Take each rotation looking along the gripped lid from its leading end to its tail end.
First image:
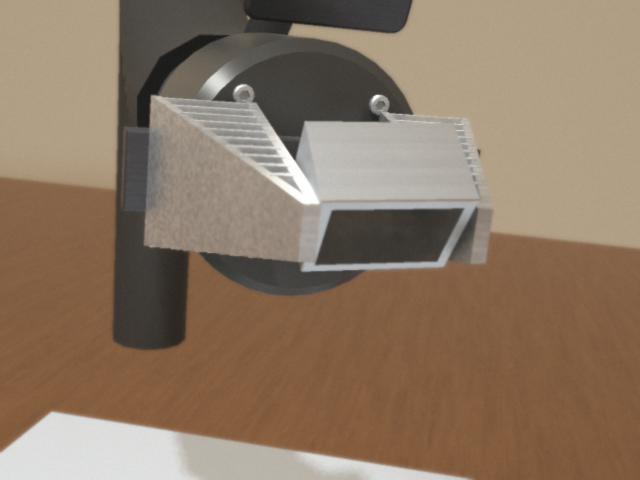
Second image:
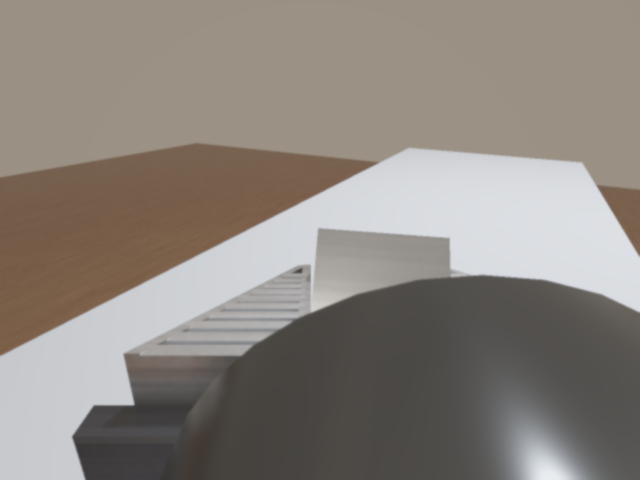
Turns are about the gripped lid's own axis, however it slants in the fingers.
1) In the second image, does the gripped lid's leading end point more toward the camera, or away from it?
Away
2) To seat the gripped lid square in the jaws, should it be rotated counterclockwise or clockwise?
Clockwise
